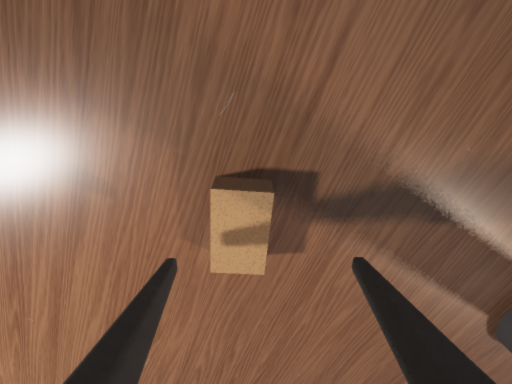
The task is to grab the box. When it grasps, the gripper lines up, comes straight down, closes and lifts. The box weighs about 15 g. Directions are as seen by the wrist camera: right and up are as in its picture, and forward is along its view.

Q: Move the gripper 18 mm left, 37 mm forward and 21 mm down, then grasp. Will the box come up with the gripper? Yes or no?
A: No

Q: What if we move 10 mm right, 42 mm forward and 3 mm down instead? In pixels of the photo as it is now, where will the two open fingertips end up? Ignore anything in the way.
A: (208, 251) and (343, 250)

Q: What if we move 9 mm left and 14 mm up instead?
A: (161, 241) and (337, 240)

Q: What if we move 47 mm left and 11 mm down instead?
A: (100, 281) and (277, 279)
